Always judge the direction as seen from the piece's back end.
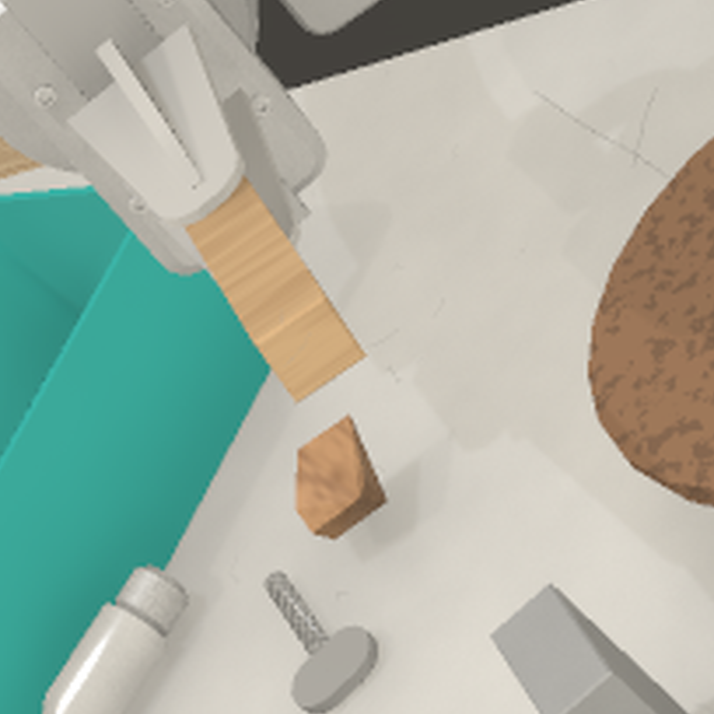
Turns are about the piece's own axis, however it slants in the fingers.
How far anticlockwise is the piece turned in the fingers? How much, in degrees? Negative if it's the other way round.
+6

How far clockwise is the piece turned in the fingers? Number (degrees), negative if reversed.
-6
